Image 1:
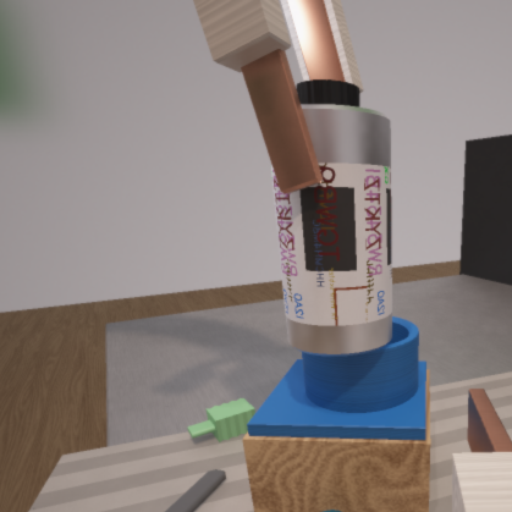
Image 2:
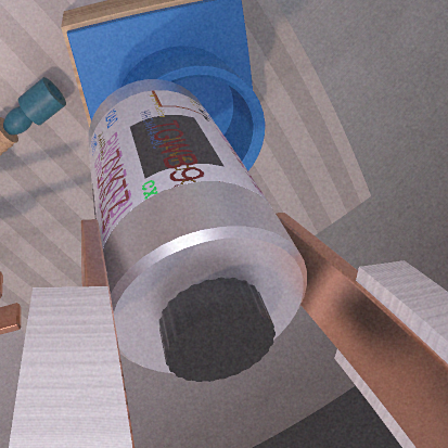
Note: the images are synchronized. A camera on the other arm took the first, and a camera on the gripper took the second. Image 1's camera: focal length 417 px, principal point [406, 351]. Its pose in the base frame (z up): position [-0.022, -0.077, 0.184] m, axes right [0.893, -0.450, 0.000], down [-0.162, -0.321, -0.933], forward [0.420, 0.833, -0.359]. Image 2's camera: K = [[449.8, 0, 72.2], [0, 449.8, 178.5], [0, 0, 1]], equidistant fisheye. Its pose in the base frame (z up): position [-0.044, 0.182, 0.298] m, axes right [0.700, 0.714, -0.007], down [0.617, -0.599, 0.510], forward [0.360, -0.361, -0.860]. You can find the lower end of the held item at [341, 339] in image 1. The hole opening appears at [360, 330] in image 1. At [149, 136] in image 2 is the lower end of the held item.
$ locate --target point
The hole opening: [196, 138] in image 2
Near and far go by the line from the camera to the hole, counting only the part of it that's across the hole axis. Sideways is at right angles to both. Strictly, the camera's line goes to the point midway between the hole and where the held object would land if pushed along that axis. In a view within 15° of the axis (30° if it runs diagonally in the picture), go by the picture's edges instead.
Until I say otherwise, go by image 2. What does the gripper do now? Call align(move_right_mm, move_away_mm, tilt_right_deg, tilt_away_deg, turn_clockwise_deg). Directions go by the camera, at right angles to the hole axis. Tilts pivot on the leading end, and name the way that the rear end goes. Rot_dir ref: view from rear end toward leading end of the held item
align(20.7, 12.2, -1, 0, 0)
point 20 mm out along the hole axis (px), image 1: [358, 299]
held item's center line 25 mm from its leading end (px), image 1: [339, 297]
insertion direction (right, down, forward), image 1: [0.00, 0.93, 0.36]
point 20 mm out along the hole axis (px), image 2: [206, 157]
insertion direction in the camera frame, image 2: [0.01, -0.51, 0.86]
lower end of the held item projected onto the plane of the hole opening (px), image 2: [148, 135]
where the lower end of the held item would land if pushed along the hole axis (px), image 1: [341, 342]
